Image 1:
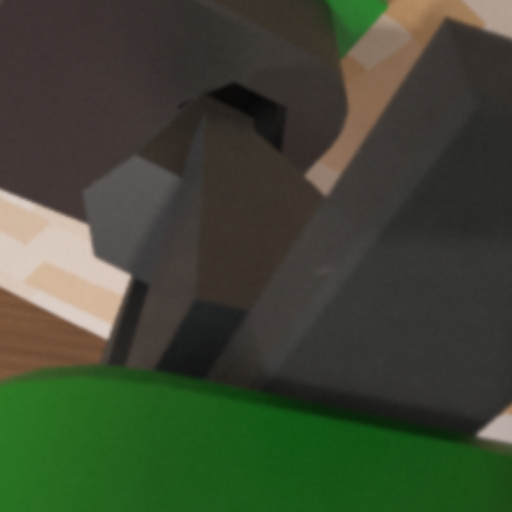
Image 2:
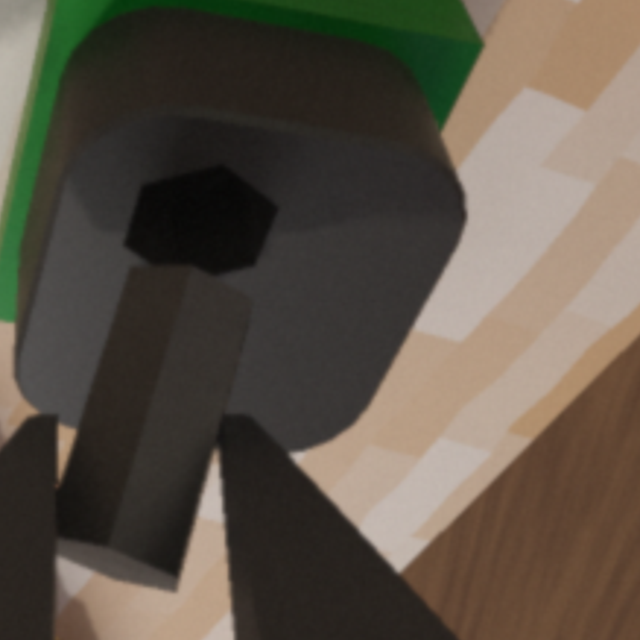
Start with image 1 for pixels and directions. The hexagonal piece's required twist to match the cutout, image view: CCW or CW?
CW
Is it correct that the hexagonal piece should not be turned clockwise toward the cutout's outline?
No
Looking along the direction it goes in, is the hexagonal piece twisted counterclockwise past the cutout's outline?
Yes.
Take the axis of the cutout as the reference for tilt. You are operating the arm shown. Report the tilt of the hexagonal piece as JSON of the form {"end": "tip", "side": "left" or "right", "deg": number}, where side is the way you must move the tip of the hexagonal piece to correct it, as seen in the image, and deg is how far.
{"end": "tip", "side": "left", "deg": 13}
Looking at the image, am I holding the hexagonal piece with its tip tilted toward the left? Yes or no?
No
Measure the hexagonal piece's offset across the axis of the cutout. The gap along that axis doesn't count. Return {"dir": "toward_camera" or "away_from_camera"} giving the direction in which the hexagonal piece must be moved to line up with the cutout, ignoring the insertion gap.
{"dir": "away_from_camera"}
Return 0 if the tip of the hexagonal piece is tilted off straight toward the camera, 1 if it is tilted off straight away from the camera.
1
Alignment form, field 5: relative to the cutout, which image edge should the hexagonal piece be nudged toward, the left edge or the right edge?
Right edge
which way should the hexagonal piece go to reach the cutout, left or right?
right
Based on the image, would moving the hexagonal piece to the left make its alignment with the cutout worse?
Yes
